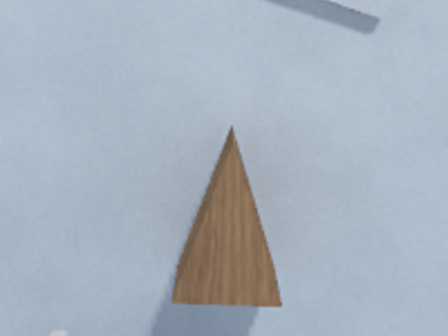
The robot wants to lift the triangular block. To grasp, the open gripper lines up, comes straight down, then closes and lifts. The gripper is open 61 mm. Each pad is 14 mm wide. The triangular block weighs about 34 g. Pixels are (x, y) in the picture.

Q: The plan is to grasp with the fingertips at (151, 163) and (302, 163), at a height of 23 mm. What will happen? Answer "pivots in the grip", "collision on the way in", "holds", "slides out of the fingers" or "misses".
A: holds
